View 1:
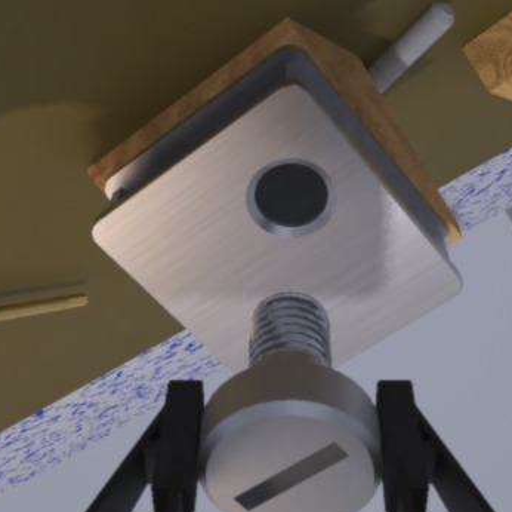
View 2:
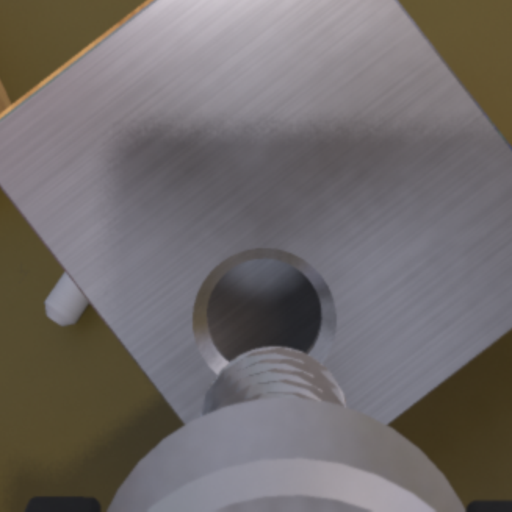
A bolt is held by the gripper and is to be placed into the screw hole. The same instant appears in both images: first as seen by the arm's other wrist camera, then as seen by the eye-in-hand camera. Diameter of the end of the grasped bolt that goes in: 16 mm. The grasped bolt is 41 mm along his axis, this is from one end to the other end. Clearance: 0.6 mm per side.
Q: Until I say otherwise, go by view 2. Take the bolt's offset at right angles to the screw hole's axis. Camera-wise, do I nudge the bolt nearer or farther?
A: farther
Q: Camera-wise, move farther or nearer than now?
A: Farther
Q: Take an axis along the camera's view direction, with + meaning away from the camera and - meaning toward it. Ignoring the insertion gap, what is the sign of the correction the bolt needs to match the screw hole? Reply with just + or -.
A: +
